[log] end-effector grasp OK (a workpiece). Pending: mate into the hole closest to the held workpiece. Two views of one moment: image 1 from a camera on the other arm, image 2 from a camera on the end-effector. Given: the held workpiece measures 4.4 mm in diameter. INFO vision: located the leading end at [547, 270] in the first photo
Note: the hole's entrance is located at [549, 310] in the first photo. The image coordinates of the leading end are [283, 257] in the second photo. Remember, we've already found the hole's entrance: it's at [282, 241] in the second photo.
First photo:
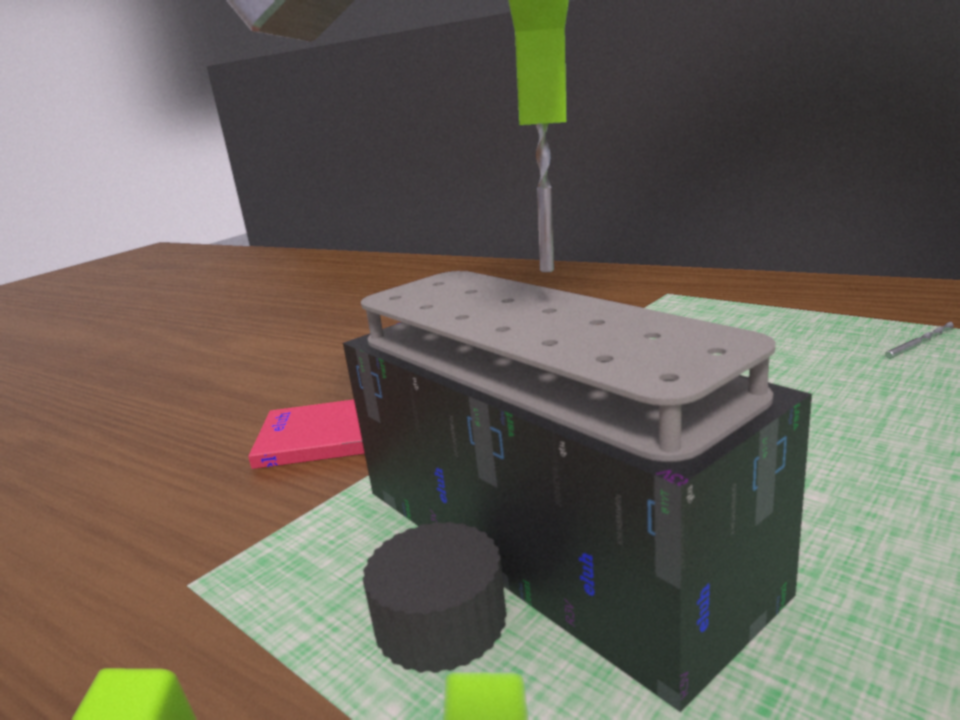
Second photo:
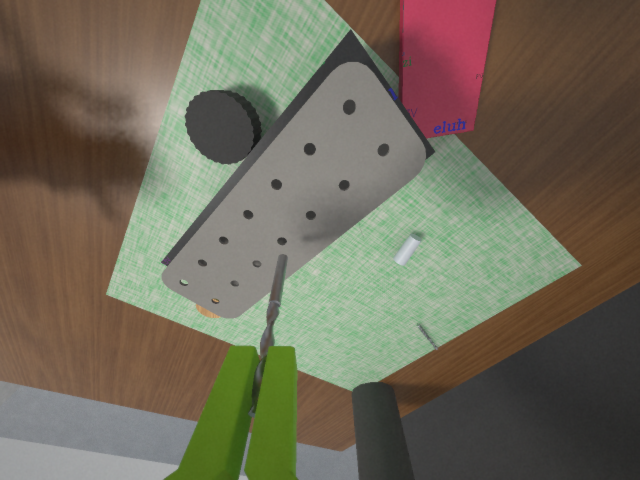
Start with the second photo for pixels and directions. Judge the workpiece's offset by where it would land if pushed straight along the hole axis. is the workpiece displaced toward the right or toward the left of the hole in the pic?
toward the right
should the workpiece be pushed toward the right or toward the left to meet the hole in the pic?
toward the left
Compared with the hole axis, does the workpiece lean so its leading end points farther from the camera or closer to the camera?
closer
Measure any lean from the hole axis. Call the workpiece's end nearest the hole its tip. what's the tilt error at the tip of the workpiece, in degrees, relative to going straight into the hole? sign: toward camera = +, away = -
+2°
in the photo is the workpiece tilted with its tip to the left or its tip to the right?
left
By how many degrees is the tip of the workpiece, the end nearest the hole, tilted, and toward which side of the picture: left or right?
2° to the left
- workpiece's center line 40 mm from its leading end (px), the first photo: [542, 142]
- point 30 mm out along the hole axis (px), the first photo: [542, 219]
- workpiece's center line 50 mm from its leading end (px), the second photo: [261, 373]
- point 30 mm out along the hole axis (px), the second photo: [270, 283]
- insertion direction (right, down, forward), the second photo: [0.01, -0.54, 0.84]
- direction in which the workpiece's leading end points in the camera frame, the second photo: [-0.01, -0.58, 0.82]
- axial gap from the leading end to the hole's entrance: 12.9 mm
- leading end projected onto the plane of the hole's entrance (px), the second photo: [286, 241]
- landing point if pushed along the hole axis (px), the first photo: [549, 308]
